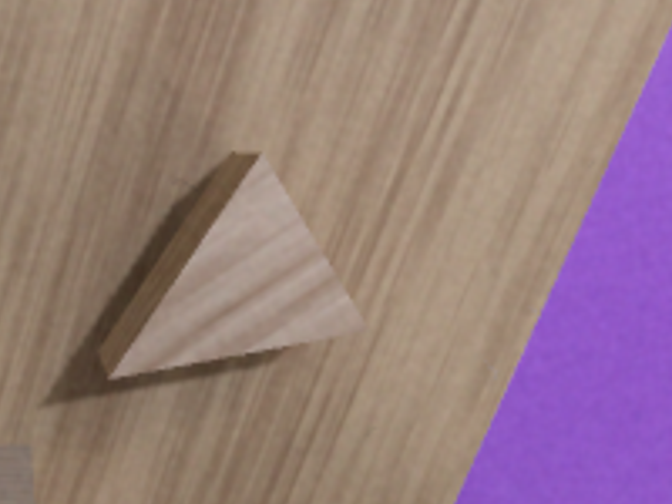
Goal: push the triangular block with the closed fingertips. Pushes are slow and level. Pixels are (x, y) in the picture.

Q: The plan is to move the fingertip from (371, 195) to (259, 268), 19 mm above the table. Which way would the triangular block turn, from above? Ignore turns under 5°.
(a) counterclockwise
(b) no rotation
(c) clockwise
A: b
